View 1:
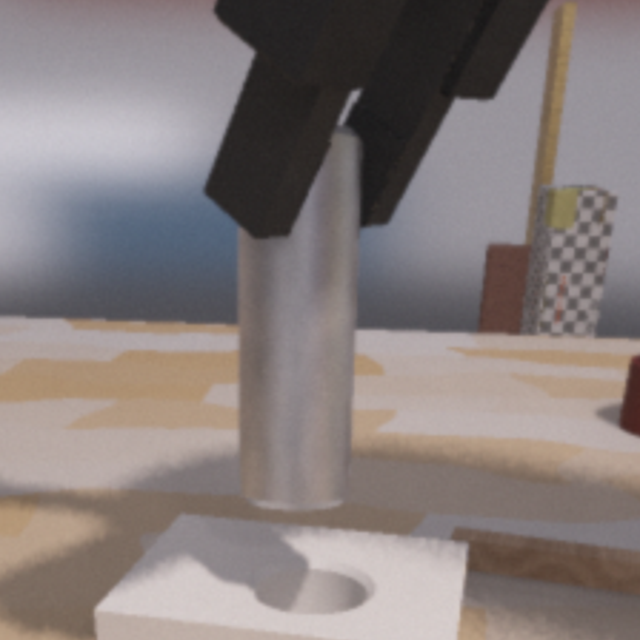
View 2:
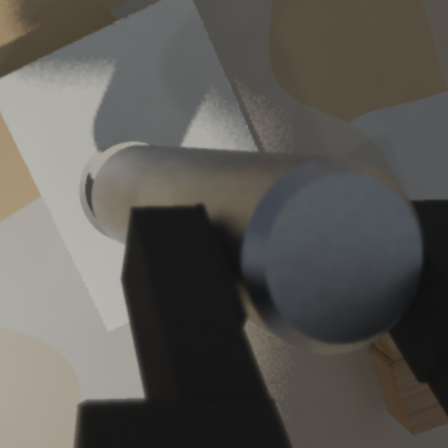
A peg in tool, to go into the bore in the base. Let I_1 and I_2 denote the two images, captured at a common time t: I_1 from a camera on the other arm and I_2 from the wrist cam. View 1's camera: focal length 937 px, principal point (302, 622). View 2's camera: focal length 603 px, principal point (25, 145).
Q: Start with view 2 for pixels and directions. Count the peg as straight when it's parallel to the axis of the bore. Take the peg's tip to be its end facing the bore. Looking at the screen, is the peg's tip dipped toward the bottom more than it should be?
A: Yes

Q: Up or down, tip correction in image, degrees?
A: Up 6°

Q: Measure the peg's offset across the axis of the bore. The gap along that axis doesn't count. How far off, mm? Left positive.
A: 3.4 mm

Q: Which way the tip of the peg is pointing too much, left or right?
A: It points too much to the left.

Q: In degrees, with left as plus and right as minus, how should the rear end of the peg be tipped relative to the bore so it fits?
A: +7°

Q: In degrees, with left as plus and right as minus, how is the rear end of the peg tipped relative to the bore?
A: -7°

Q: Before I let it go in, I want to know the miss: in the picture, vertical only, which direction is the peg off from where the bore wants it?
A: Up

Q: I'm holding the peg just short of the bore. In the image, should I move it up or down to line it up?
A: down
